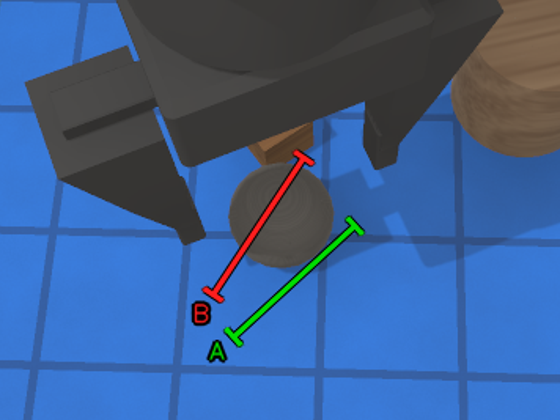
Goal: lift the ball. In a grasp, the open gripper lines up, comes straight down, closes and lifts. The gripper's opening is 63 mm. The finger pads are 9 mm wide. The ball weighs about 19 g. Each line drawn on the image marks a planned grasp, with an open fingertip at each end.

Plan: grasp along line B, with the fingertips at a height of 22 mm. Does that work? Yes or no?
Yes
